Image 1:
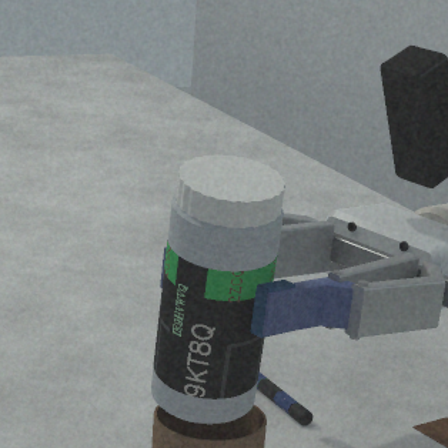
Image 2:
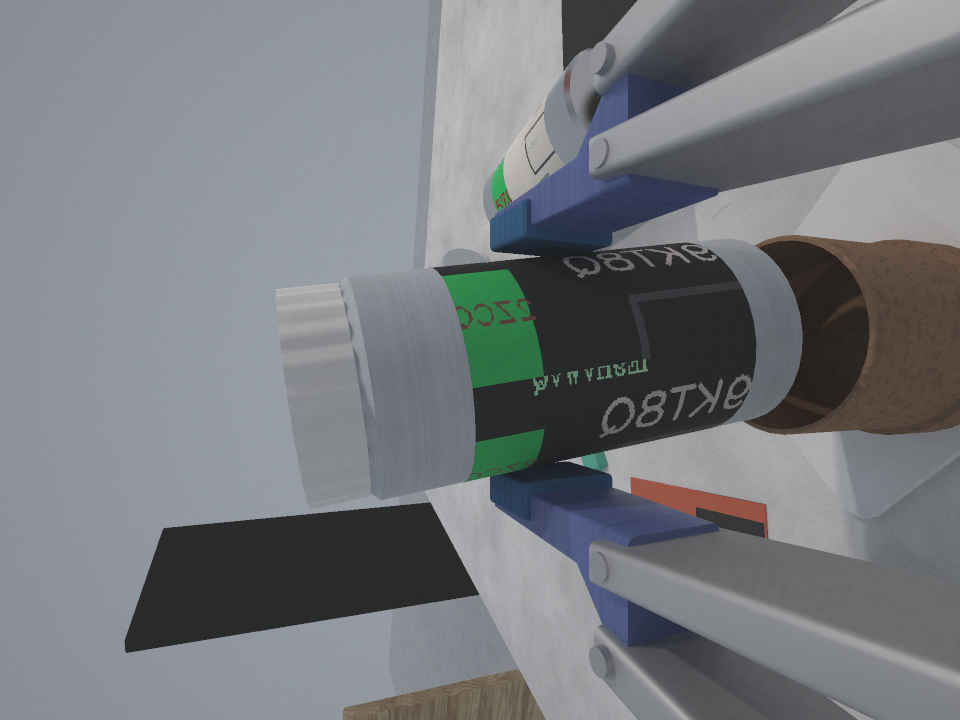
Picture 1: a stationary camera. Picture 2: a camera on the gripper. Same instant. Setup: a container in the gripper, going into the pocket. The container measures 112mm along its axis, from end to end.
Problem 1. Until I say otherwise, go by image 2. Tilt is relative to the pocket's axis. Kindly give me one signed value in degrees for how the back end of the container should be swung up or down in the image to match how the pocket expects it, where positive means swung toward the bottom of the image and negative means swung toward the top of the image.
-9°

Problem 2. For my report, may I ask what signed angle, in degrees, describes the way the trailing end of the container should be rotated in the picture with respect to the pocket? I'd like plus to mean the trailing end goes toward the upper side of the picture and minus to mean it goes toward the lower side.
+9°

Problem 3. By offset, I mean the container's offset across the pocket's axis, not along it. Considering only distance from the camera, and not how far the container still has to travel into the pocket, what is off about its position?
It is too far from the camera

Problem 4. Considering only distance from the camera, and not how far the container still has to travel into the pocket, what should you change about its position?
Move it closer to the camera

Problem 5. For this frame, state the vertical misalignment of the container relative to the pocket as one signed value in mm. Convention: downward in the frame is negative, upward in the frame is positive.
+1.3 mm

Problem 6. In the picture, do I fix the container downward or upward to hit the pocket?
Fix it downward in the picture.

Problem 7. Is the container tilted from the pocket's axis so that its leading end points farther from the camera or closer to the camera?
closer

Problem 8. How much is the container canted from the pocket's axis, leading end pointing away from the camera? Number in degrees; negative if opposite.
-4
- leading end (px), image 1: (202, 396)
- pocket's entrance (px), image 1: (210, 415)
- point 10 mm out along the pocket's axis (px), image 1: (211, 396)
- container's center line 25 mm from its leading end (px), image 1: (208, 350)
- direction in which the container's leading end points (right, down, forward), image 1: [-0.13, 0.86, 0.49]
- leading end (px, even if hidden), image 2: (730, 329)
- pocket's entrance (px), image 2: (773, 335)
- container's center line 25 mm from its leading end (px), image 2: (650, 342)
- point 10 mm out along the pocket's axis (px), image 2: (745, 334)
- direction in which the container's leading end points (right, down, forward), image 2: [0.95, -0.15, 0.28]
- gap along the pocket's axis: 10.5 mm
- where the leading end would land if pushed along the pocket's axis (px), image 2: (760, 330)
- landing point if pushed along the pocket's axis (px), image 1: (201, 416)

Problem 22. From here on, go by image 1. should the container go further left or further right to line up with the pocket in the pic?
further right

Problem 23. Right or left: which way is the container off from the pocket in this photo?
It's off to the left.

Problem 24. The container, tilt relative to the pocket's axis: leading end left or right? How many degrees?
3° left

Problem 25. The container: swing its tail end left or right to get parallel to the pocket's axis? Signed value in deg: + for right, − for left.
-3
